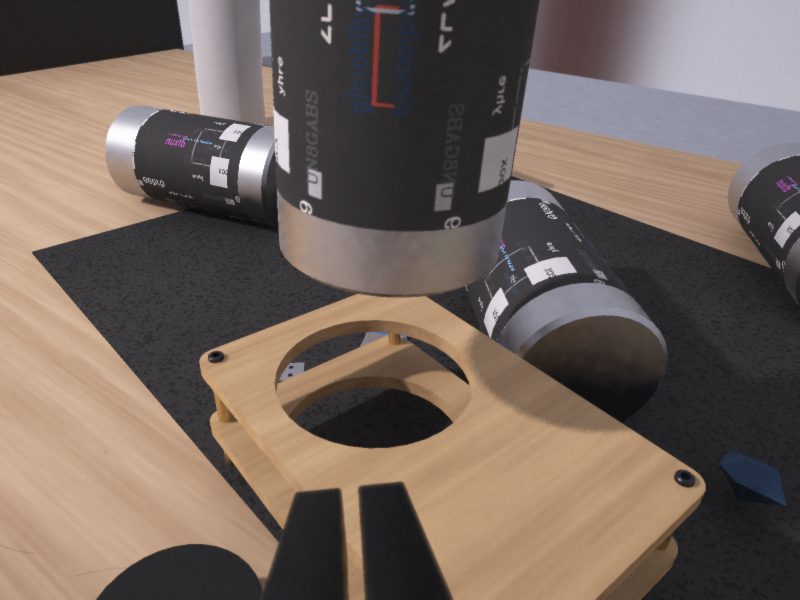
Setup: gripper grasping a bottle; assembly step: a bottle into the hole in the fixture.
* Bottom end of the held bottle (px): (389, 246)
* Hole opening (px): (374, 375)
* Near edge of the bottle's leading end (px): (389, 297)
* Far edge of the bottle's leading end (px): (389, 208)
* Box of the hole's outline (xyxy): [275, 320, 472, 448]
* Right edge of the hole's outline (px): (472, 377)
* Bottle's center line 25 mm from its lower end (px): (394, 160)
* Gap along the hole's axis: 46 mm
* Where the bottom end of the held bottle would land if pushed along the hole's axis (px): (385, 372)
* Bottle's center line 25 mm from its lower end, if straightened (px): (391, 161)
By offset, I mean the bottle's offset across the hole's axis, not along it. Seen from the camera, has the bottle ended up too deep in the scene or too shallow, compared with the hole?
Too deep
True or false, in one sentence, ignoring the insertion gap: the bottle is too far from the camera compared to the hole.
True, it is too far from the camera.
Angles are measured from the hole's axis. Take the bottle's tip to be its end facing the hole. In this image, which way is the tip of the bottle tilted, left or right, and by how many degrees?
Left, 2 degrees
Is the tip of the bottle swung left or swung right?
It's swung left.
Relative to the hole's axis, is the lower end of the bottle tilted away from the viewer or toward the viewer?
Toward
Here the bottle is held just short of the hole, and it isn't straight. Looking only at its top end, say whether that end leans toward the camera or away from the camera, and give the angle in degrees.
Away from the camera, 2°
